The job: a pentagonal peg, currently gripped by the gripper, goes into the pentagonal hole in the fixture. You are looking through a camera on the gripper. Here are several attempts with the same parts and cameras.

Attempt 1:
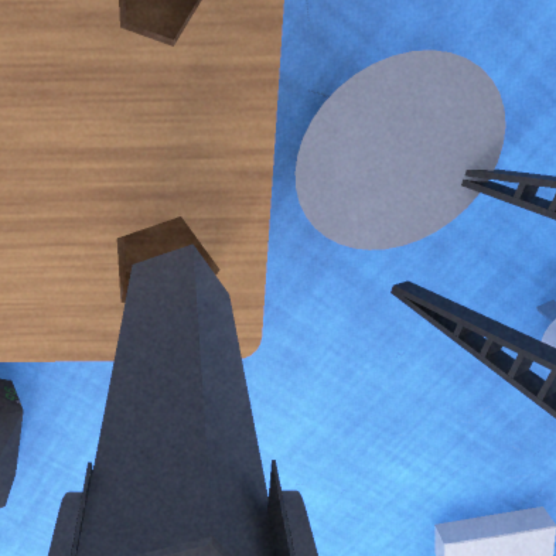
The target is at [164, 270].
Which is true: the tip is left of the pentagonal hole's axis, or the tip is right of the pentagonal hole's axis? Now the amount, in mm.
3.7 mm right

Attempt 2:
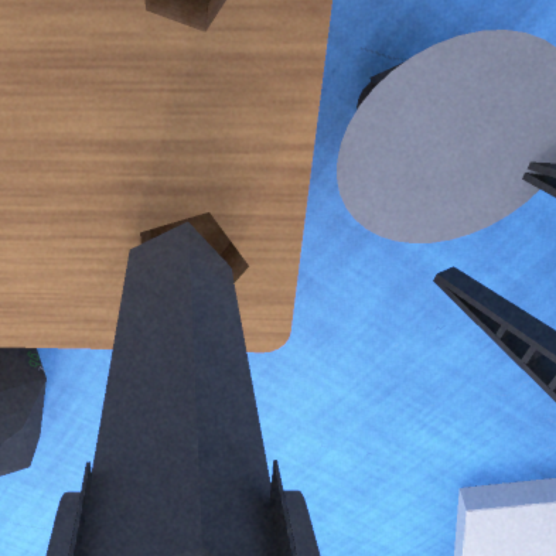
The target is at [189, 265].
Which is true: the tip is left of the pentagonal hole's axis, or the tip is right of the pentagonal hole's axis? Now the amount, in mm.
3.1 mm left

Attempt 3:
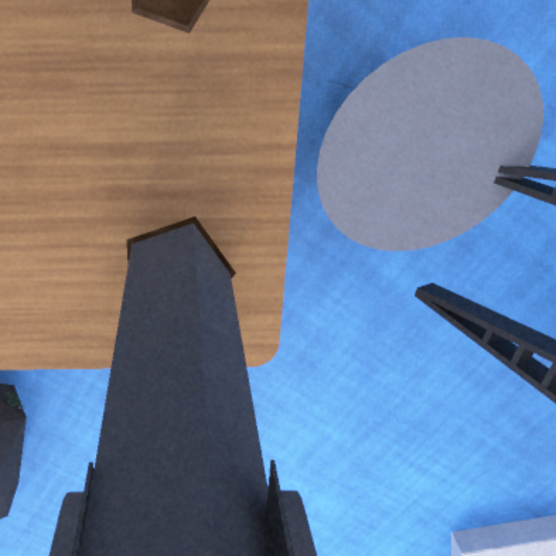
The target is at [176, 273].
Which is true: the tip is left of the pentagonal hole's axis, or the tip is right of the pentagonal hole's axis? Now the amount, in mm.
0.0 mm

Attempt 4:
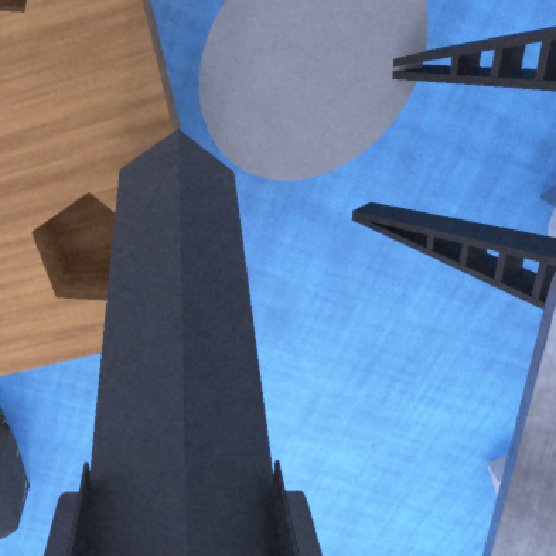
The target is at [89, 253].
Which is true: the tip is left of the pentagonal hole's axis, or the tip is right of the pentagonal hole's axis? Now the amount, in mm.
18.7 mm right
